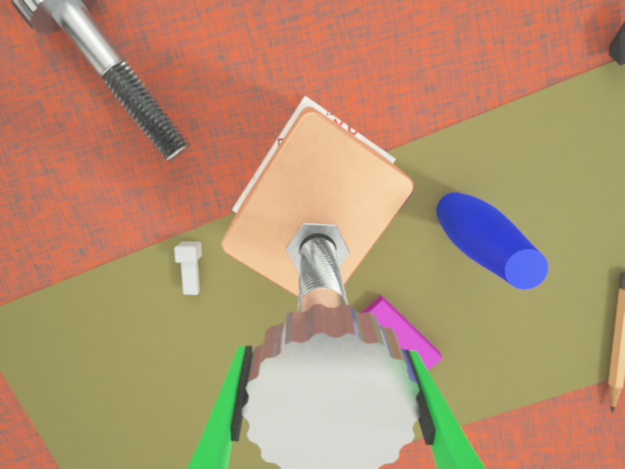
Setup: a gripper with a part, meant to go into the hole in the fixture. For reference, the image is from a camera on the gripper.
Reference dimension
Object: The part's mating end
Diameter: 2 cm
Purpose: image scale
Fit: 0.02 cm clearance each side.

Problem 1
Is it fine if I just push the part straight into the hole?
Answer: Yes. It's lined up and straight, so slide it straight in.
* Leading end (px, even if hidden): (318, 255)
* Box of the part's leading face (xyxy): [300, 239, 335, 271]
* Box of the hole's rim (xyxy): [298, 233, 337, 269]
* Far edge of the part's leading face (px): (319, 271)
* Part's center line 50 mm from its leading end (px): (321, 295)
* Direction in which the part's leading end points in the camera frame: [-0.02, -0.29, 0.96]
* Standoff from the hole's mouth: 6.3 mm
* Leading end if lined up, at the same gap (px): (318, 255)
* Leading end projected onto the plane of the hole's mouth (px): (317, 251)
